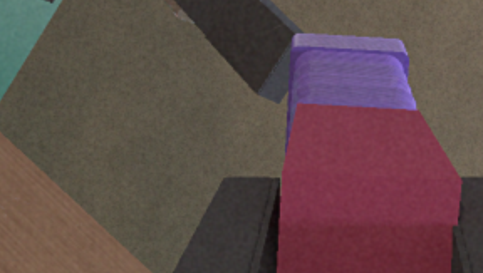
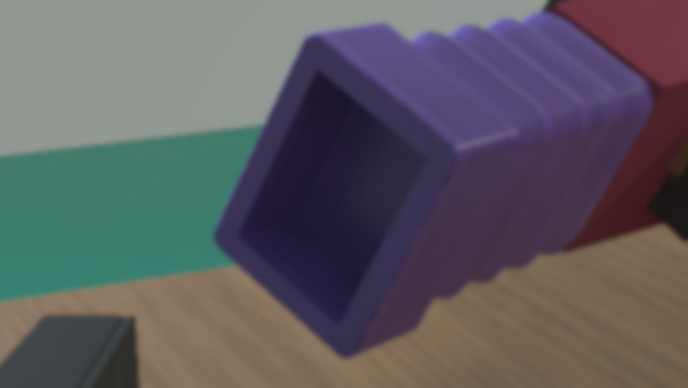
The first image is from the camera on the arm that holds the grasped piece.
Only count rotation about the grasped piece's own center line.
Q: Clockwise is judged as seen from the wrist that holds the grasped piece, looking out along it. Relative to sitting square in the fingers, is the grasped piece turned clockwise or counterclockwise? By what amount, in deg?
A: 4 deg clockwise
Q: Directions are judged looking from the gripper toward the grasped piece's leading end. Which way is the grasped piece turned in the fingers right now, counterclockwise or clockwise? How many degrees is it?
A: 4 deg clockwise
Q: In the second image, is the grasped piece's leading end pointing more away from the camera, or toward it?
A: toward
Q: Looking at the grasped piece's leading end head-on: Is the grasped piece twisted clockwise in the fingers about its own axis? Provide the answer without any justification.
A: no
